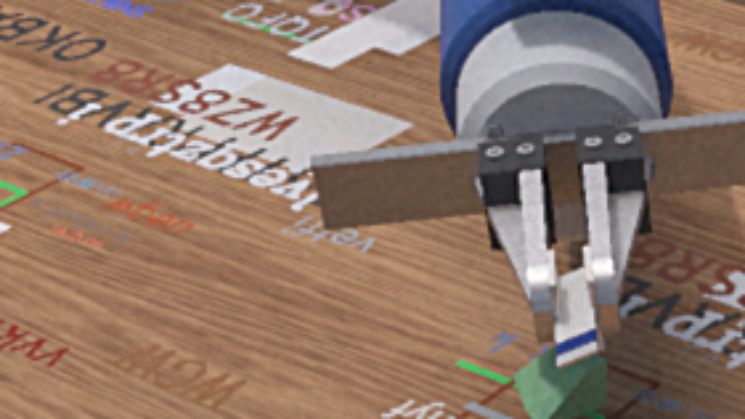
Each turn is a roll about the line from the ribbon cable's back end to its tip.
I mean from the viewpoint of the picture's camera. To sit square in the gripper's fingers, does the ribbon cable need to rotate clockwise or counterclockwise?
Clockwise
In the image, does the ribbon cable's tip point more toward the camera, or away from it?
Toward
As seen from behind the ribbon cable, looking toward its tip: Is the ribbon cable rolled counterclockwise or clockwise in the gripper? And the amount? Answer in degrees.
Clockwise, 18.3°
